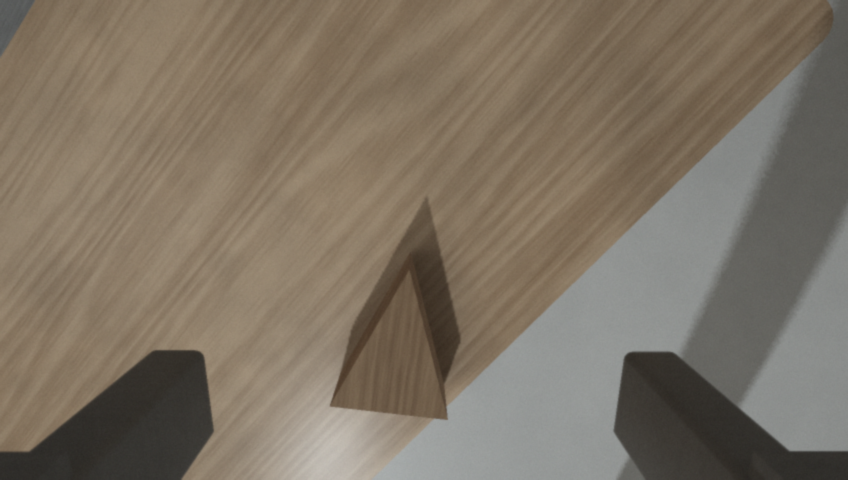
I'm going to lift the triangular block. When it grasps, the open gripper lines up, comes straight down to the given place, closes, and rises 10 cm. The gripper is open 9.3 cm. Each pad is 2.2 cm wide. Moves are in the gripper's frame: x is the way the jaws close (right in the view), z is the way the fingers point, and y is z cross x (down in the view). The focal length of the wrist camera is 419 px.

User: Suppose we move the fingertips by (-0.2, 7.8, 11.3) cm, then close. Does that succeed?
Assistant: Yes.
